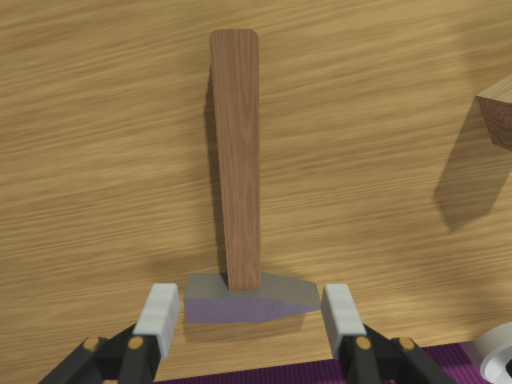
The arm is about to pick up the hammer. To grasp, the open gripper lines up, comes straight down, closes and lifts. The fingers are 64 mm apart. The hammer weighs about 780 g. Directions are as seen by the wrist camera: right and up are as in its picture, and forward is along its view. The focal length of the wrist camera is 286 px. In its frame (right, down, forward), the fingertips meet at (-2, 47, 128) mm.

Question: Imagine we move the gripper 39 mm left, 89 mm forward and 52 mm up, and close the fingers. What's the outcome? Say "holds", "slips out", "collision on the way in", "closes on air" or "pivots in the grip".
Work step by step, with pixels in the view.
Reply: Open fingertips: (159, 184) and (244, 185)
Their height above the table: 10 mm
Way in: a finger hits the hammer at (257, 202).
Answer: collision on the way in
